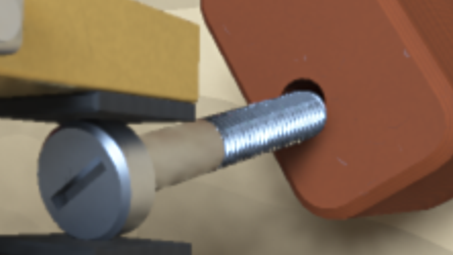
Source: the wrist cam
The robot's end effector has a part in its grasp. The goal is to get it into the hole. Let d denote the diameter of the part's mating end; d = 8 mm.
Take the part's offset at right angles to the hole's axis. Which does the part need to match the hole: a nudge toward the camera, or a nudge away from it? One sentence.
It needs a nudge away from the camera.

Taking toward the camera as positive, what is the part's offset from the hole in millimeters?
1.9 mm

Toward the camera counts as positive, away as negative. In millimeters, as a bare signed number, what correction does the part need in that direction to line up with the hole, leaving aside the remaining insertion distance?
-1.9

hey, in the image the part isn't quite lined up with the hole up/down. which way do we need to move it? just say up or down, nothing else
up

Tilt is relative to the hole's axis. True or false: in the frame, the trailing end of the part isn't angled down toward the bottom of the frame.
False

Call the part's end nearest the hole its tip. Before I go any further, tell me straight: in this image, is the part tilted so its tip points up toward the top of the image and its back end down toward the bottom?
Yes

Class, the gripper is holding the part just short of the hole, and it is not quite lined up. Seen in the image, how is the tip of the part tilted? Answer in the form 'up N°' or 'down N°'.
up 10°
